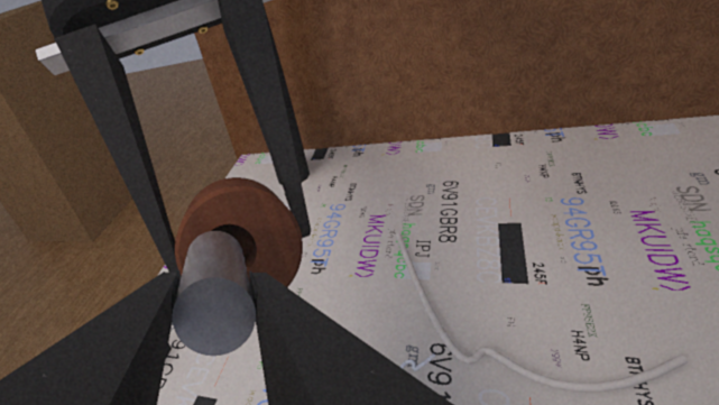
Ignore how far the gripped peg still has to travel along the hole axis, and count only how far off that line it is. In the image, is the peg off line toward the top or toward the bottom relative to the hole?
Toward the bottom
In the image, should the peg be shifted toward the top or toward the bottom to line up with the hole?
Toward the top
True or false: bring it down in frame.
False
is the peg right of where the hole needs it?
no
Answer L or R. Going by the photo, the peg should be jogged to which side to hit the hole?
R
